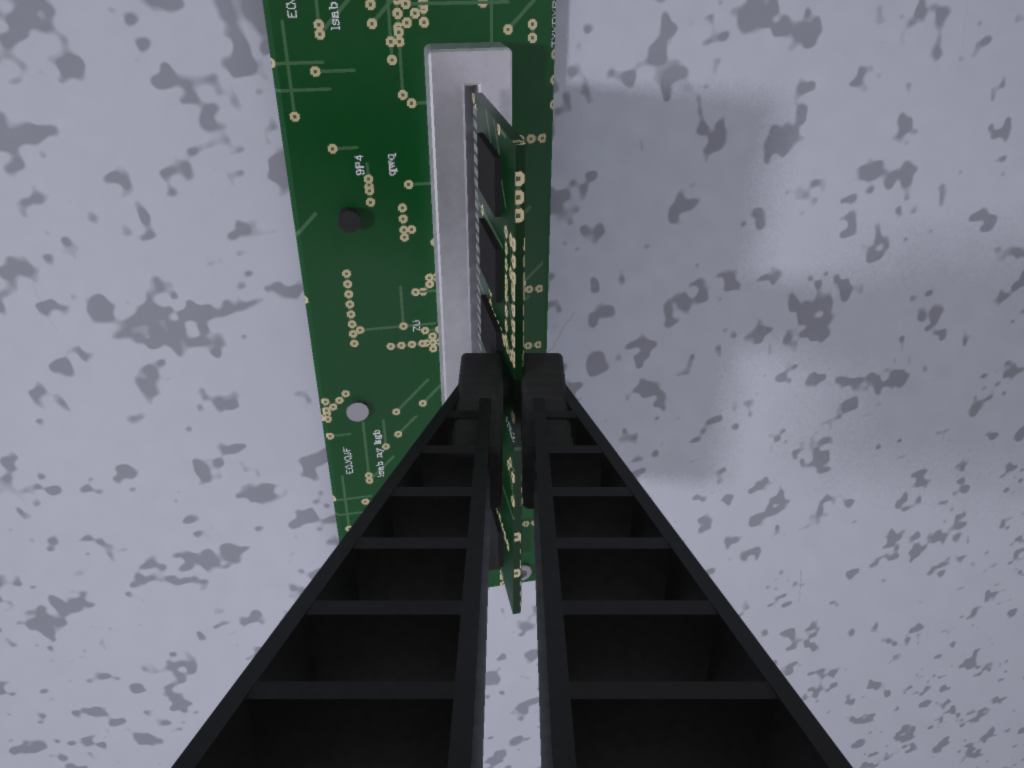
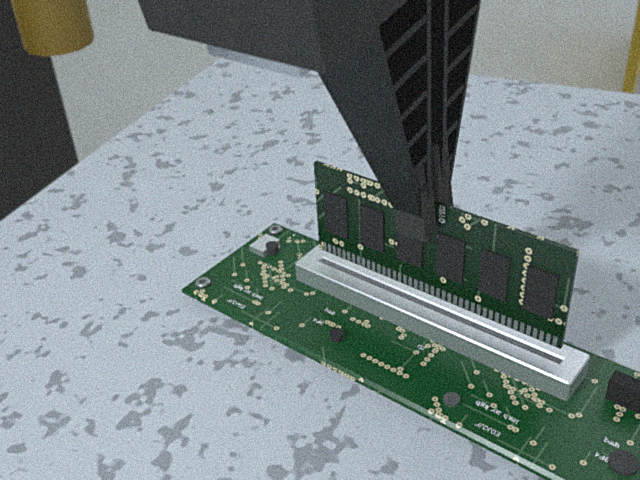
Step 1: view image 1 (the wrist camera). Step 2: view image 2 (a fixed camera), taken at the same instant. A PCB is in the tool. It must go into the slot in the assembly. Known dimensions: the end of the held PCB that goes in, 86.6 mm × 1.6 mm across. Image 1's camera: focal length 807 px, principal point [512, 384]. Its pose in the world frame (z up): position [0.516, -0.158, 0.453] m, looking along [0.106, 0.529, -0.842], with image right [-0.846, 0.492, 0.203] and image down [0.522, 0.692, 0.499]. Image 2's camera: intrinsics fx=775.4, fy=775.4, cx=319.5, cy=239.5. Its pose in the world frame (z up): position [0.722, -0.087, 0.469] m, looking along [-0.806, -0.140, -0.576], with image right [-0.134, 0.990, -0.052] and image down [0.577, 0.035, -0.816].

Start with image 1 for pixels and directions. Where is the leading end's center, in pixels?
[481, 325]
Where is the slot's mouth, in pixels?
[476, 316]
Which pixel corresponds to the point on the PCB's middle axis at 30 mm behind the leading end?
[513, 406]
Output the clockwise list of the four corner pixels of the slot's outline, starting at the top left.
[464, 94], [478, 93], [486, 485], [475, 486]
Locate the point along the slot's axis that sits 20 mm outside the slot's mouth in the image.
[495, 364]
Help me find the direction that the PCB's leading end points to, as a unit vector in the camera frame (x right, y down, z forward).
[-0.20, -0.50, 0.84]
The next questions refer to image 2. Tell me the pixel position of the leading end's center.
[429, 293]
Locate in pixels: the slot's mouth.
[429, 304]
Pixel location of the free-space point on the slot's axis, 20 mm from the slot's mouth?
[431, 253]
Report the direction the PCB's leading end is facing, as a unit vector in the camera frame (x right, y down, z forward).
[0.05, 0.82, 0.58]
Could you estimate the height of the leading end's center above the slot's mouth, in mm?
4.5 mm
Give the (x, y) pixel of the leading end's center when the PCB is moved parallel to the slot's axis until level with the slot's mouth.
[429, 304]
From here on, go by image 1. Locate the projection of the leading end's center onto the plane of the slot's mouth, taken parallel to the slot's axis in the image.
[477, 315]
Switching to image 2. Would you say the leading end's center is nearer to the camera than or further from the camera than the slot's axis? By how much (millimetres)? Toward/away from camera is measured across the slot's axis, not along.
Further, 0.2 mm
